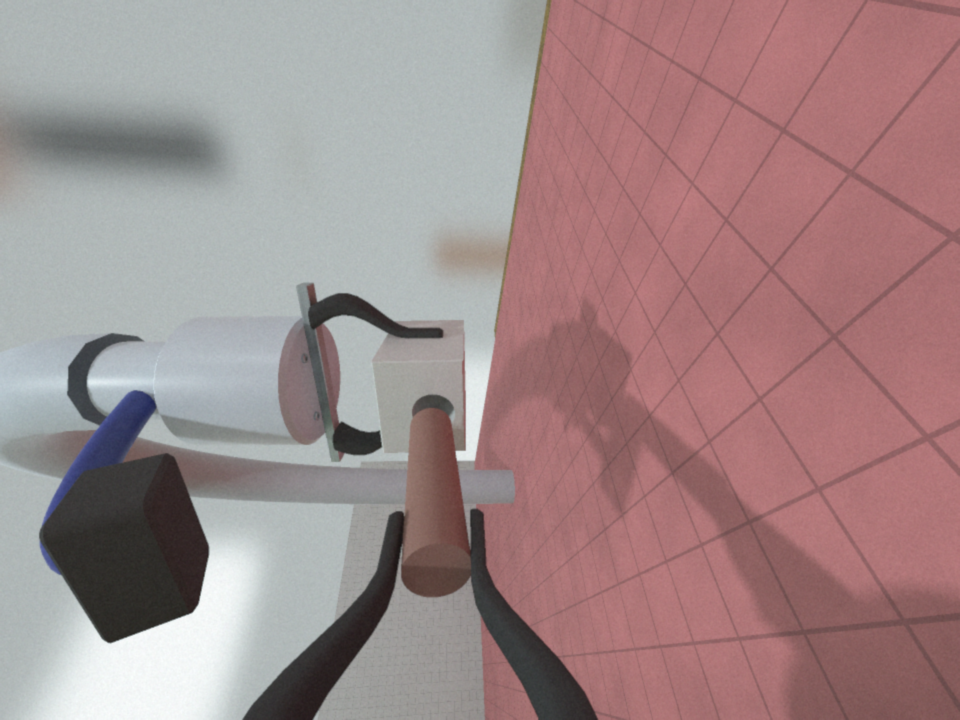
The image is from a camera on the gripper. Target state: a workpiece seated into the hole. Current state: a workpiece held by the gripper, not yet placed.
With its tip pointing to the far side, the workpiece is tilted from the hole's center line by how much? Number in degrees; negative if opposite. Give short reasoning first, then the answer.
Tip at [431, 426]
50 mm back along its center line: [434, 506]
If it were straight, that would be at [417, 514]
The difference has a component of 8.8 px to the near side
At about 2.41 px/mm, that's 8.8 / 2.41 = 3.7 mm
Its rear end leans asin(3.7 / 50) = 4° that way, so its tip points to the far side
=> 4
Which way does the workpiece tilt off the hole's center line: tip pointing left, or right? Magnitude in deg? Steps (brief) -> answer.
Tip at [431, 426]
50 mm back along its center line: [434, 506]
If it were straight, that would be at [417, 514]
The difference has a component of 15.5 px right
At about 3.16 px/mm, that's 15.5 / 3.16 = 4.9 mm
Its rear end leans asin(4.9 / 50) = 6° that way, so its tip points left
=> 6° left
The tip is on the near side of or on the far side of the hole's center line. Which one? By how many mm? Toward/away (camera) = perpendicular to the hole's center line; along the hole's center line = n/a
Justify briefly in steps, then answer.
Tip at [431, 426], hole at [433, 413]
Gap along the axis ≈ 11.0 mm
Pushed straight in, it lands at [433, 413]
Its miss has a component of 0.4 px to the far side
Scale that way ≈ 1.83 px/mm
Offset = 0.4 / 1.83 = 0.2 mm
=> 0.2 mm to the far side
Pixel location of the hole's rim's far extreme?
[430, 431]
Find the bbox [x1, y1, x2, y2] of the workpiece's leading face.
[410, 408, 451, 444]
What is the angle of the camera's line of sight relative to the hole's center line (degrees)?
31
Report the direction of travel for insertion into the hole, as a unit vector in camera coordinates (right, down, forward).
[-0.03, -0.38, 0.92]
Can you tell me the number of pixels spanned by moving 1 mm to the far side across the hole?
1.8
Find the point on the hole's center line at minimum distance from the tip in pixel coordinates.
[431, 426]
